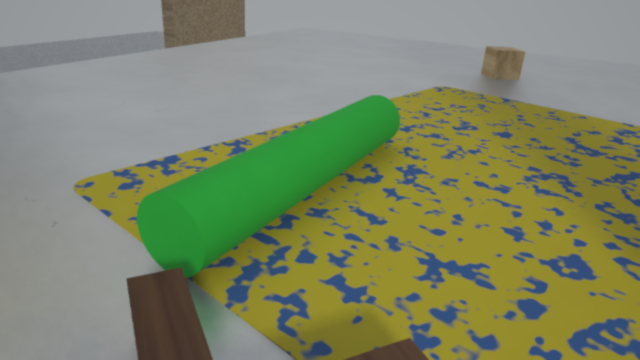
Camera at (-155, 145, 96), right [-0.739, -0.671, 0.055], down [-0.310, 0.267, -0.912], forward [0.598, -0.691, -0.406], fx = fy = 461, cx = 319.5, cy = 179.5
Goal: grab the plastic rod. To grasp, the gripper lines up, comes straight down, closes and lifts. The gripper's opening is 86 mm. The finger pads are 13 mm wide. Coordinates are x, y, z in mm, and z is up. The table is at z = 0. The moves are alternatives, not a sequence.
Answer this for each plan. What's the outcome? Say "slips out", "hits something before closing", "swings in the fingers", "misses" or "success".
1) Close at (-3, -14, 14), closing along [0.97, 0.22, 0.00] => success
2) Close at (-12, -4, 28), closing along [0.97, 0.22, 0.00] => slips out
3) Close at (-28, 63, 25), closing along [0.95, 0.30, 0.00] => slips out
